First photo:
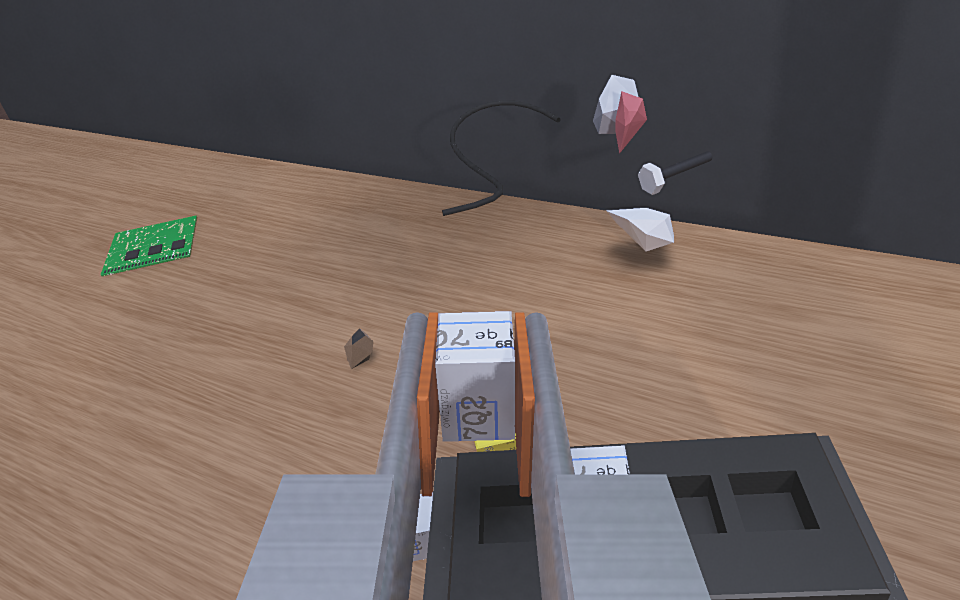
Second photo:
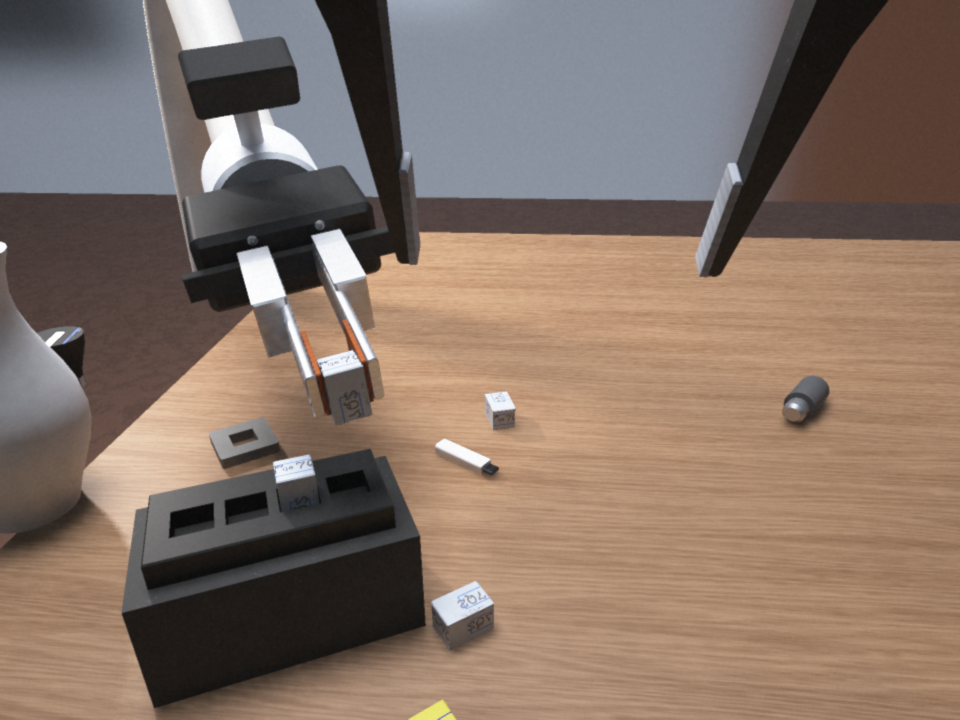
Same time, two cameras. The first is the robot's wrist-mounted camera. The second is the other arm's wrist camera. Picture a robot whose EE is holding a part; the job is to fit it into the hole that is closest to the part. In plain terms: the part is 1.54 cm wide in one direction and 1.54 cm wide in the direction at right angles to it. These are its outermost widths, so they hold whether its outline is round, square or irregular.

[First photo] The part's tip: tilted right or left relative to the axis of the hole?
Left
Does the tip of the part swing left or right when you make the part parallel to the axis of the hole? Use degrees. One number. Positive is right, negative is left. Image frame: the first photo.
5
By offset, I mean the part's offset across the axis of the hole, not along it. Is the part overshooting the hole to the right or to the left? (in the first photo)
left
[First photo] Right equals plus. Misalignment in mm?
-4.4 mm
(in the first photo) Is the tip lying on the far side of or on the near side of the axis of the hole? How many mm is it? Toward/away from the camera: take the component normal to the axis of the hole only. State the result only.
0.8 mm to the far side
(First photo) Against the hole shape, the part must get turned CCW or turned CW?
CW
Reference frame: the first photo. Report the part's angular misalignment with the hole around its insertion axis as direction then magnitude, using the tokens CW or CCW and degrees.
CCW 2
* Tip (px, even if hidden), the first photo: (478,415)
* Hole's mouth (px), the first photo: (512,512)
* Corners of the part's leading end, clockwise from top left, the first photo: (447,393), (509,391), (512,439), (445,441)
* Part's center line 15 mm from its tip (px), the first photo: (476,366)
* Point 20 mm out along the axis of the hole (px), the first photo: (505,461)
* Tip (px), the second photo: (350,412)
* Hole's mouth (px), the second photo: (347,484)
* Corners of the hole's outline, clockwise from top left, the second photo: (325,477), (363,469), (371,491), (331,500)
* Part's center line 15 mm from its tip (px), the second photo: (343,380)
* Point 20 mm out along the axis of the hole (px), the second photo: (343,446)
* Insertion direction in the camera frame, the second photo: [0.01, 0.90, 0.44]
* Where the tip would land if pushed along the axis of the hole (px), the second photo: (358,482)
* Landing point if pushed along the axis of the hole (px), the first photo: (495,512)
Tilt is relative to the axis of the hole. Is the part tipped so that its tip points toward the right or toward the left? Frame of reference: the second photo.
Its tip points toward the right.
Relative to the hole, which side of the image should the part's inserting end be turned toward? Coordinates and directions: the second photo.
Left
